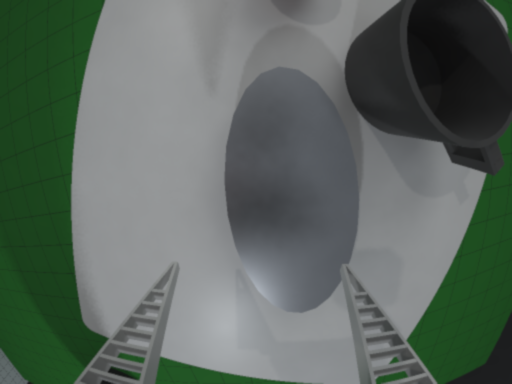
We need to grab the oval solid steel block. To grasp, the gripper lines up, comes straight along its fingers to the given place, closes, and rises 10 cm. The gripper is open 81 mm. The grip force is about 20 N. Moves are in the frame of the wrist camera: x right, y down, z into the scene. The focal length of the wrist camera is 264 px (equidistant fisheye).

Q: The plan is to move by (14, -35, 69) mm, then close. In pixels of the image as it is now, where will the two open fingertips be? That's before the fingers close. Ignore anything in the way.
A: (223, 194) and (331, 195)

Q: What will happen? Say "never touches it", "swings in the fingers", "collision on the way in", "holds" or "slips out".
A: collision on the way in
